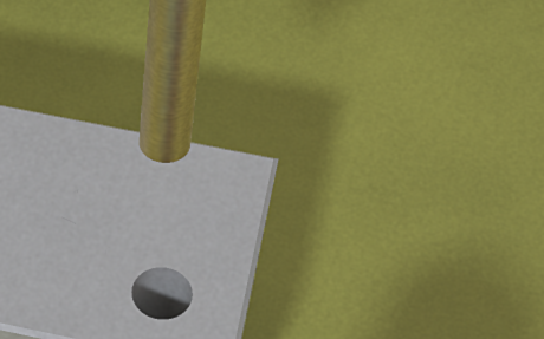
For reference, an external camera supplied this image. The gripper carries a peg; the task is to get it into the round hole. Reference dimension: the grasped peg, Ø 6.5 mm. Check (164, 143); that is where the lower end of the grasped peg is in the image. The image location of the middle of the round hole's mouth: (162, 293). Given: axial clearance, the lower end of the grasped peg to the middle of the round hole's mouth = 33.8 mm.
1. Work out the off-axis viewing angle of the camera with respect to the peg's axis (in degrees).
41 deg

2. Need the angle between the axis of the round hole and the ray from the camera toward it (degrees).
31 deg

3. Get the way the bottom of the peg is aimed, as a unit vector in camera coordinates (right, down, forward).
[0.01, 0.60, 0.80]

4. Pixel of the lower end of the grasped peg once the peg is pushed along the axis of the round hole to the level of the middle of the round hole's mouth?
(149, 281)

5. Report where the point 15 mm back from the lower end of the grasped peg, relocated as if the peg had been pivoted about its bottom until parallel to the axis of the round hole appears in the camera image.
(172, 71)

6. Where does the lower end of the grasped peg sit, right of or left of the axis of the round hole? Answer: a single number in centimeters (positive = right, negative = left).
-0.19

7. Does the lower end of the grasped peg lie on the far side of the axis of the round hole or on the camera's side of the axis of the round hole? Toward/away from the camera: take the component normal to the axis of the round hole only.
far side

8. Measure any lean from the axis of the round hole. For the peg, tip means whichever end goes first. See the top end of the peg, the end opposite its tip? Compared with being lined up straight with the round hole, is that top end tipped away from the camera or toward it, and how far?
Away from the camera, 5 degrees.

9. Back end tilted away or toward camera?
away
